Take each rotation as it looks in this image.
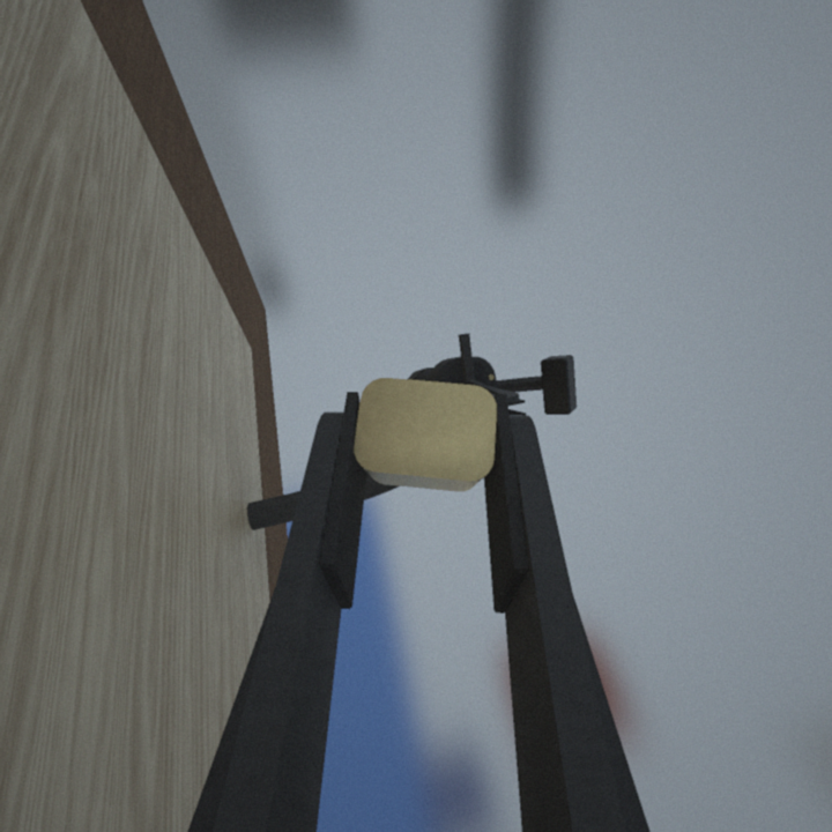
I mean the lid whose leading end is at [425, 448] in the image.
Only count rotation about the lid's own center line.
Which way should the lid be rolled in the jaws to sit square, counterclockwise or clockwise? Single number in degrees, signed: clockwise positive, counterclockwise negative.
-4
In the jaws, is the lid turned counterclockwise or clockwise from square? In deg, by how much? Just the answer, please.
4° clockwise
